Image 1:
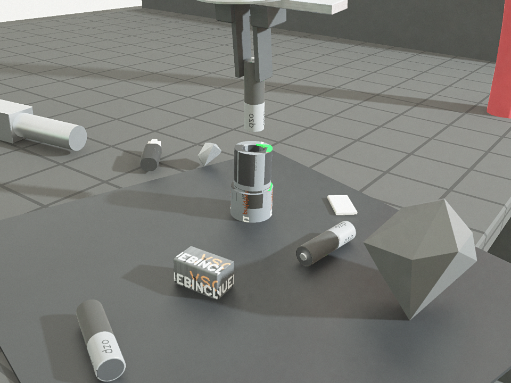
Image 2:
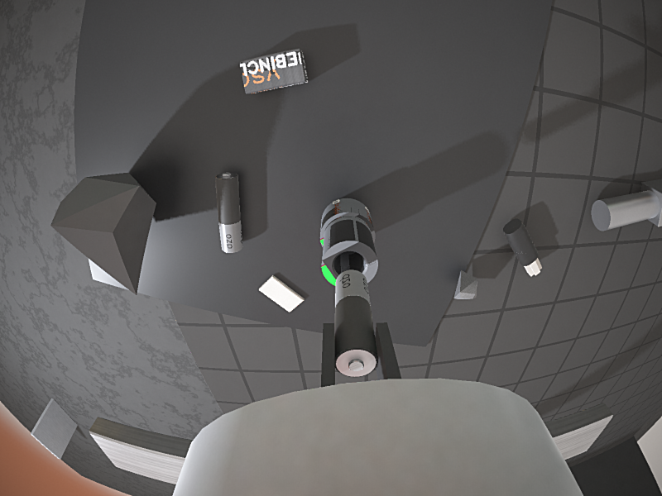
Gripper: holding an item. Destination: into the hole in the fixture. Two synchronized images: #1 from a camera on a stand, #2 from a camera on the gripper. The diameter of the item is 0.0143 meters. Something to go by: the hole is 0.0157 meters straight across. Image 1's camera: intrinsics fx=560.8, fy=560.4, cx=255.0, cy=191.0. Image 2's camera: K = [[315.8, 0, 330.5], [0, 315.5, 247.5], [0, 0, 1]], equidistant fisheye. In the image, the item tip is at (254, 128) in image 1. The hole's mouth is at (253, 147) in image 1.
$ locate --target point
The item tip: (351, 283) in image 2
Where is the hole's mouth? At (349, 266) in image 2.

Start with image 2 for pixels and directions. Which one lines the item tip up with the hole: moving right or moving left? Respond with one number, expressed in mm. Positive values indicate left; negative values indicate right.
0.1

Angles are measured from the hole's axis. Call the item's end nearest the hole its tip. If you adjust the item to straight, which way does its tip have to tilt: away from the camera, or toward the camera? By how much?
Toward the camera, 4 degrees

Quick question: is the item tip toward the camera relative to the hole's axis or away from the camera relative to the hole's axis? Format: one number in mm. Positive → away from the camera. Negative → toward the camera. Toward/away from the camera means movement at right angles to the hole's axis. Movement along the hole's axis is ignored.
0.1
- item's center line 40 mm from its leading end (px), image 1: (254, 74)
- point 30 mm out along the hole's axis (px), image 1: (254, 108)
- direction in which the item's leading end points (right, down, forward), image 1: [-0.01, 0.88, 0.48]
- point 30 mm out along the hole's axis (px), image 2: (352, 304)
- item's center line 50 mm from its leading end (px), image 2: (356, 363)
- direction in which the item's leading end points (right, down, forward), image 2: [0.02, -0.43, 0.90]
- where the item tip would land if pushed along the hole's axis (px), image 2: (350, 266)
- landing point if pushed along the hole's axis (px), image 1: (253, 147)

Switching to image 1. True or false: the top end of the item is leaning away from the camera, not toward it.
False
